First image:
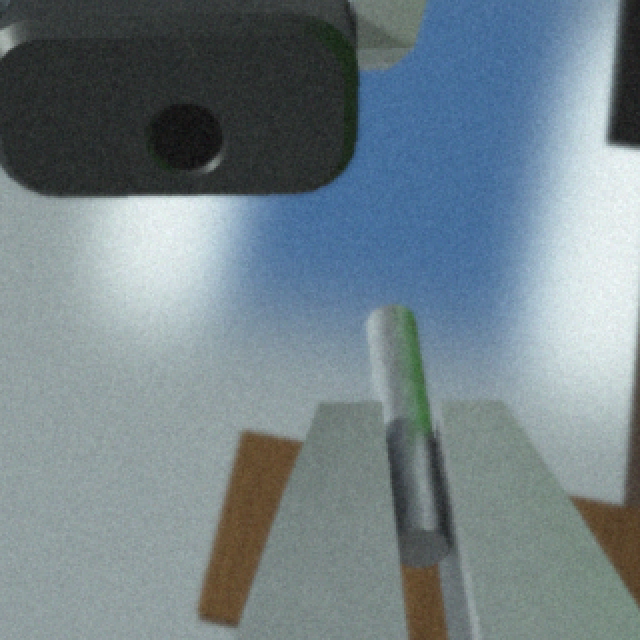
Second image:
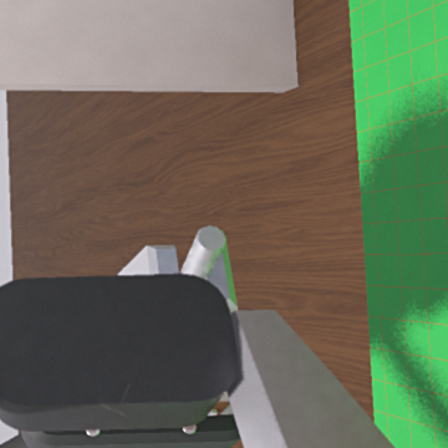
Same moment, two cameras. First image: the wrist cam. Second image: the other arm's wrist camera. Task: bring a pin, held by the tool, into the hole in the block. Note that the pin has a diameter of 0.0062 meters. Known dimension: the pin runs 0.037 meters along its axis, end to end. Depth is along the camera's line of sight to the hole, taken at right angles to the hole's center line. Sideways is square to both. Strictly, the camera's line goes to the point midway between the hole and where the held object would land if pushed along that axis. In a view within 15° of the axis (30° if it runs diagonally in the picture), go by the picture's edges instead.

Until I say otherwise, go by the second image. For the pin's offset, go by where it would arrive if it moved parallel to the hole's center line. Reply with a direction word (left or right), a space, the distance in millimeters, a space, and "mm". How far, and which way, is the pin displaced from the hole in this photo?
right 11.4 mm

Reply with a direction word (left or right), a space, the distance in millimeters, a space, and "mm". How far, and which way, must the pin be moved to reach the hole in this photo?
left 11.4 mm

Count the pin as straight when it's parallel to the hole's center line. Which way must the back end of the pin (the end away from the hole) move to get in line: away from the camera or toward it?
Toward it

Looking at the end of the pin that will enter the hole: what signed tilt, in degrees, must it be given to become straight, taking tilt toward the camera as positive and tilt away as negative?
-2°

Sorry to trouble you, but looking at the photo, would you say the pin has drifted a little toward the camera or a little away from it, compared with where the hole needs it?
away

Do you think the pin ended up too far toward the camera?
No
